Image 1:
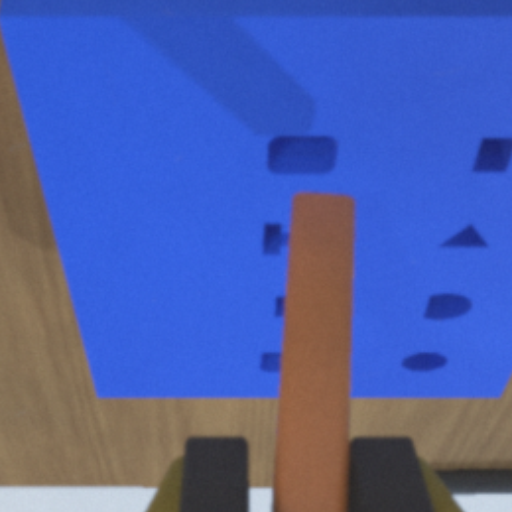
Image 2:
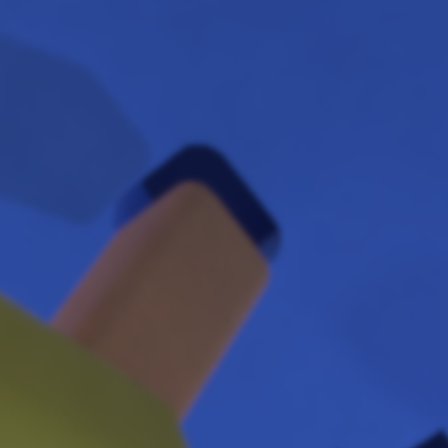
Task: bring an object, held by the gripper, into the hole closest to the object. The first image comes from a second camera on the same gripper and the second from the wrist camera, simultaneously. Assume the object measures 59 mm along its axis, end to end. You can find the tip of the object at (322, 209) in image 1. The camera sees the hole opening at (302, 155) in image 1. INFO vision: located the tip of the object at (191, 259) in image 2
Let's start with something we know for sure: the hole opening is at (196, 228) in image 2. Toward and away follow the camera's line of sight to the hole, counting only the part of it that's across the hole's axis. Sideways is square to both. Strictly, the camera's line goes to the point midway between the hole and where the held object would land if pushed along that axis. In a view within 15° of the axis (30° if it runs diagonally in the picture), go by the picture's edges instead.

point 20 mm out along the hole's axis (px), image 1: (308, 307)
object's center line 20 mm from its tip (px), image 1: (315, 371)
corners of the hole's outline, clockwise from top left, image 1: (268, 135), (339, 135), (334, 174), (266, 174)
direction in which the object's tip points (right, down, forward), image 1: [0.09, -0.80, 0.59]
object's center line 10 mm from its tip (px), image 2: (133, 343)
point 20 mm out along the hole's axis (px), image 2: (106, 379)
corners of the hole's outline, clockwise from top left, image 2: (98, 213), (204, 129), (295, 245), (189, 323)
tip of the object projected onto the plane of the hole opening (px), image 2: (222, 207)
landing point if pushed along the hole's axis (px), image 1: (319, 155)

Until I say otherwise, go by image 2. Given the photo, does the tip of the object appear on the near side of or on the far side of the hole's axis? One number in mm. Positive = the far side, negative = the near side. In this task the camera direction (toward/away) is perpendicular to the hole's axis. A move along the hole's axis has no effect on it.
-2

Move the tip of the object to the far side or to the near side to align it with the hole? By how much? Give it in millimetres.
2 mm to the far side

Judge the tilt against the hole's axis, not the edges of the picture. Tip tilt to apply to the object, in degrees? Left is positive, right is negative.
+2°

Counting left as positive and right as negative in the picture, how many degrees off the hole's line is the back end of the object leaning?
2°

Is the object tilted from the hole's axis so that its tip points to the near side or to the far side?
near side

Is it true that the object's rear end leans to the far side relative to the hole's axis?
yes
